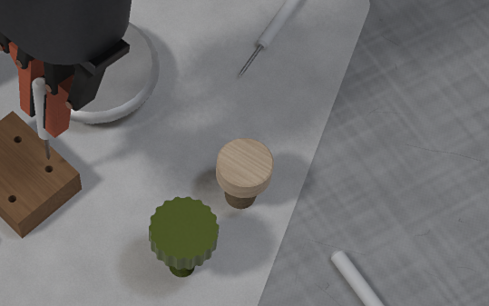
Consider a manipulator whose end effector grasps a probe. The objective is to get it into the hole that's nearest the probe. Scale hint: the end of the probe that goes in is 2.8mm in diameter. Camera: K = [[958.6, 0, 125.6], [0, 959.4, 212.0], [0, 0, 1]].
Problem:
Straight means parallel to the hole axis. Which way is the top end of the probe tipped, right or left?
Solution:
It's tipped right.

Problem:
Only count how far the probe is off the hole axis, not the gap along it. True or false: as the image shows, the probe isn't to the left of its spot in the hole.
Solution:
True

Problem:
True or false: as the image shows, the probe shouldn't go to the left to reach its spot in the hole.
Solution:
False

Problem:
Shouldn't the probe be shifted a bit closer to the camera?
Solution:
Yes

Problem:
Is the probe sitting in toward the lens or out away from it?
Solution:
out

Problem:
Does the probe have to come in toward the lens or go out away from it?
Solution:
in
